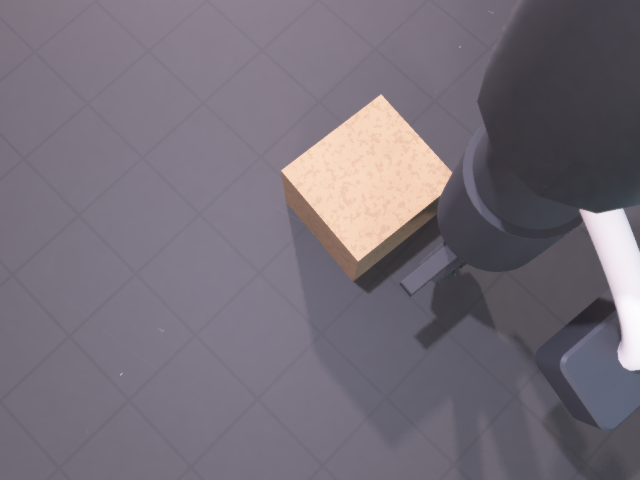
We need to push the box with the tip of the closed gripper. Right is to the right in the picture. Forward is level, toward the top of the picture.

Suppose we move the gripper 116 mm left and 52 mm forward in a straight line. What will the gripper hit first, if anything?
The box
